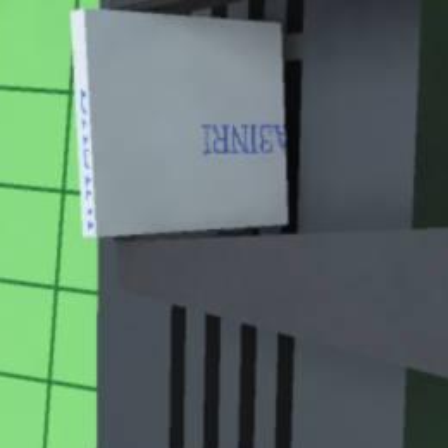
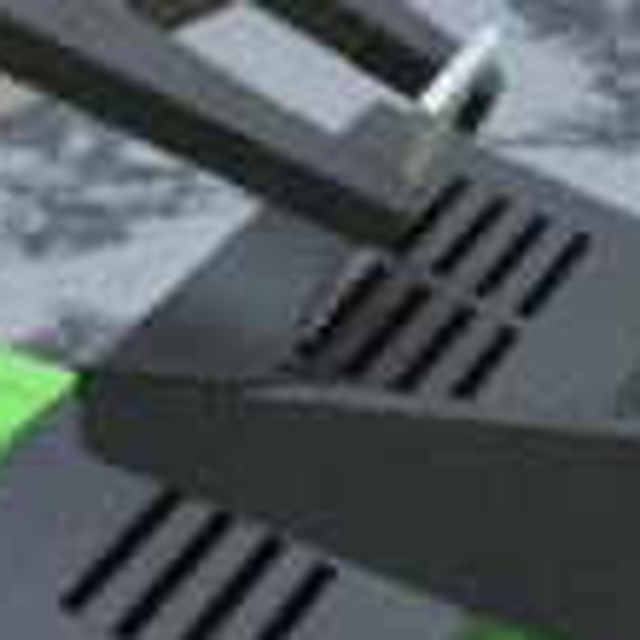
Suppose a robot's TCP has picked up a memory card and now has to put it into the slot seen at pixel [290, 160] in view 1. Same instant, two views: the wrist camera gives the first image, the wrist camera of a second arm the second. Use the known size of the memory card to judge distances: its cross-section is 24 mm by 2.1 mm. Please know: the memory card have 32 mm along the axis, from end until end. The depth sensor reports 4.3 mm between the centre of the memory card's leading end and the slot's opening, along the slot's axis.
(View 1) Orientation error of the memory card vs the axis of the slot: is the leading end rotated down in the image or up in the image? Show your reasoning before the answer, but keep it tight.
Leading end at (278, 125)
30 mm back along its center line: (96, 124)
If it were straight, that would be at (126, 114)
The difference has a component of 11.9 px down in the image
At about 9.55 px/mm, that's 11.9 / 9.55 = 1.2 mm
Its back end leans asin(1.2 / 30) = 2° that way, so its leading end points up in the image
Answer: up

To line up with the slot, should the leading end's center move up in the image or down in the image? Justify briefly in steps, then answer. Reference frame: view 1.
Leading end at (278, 125), slot at (290, 160)
Gap along the axis ≈ 4.3 mm
Pushed straight in, it lands at (297, 126)
Its miss has a component of 33.6 px up in the image
Scale that way ≈ 8.17 px/mm
Offset = 33.6 / 8.17 = 4.1 mm
Answer: down

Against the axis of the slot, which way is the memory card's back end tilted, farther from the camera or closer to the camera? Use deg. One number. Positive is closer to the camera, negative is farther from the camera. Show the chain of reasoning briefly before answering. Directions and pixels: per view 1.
If it were straight, the memory card would be seen about 32° from end-on
It's seen about 41° from end-on
Its back end leans 41 - 32 = 9° farther from the camera, so its leading end points closer to the camera
Answer: -9

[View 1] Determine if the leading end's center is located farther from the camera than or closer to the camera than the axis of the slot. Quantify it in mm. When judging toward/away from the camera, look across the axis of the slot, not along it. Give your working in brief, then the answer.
View 1: leading end at (278, 125), slot at (290, 160)
View 2: leading end at (335, 290), slot at (345, 308)
Let g be the gap along the axis, d the offset away from view 1's camera, and s the offset downward in view 1
s ≈ -4.1 mm
In view 1 it looks 1.7 mm out along the axis: 0.53 g + 0.85 d + 0.02 s = 1.7
In view 2 it looks 1.6 mm out along the axis: 0.84 g - 0.15 d + 0.52 s = 1.6
Solving: g = 4.3 mm, d = -0.6 mm
Answer: closer, 0.6 mm
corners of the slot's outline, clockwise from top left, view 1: (284, 60), (302, 59), (296, 258), (279, 257)
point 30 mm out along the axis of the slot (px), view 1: (144, 154)
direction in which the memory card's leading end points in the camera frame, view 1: [0.74, -0.13, 0.66]
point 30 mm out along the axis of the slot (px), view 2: (422, 88)
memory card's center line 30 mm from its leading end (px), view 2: (453, 80)
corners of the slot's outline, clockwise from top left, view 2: (375, 261), (393, 270), (312, 359), (292, 349)
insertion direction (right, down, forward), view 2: [-0.21, 0.79, 0.58]
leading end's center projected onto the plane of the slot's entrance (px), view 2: (324, 320)

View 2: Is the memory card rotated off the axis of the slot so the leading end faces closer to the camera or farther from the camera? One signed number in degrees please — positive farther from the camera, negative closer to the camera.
0
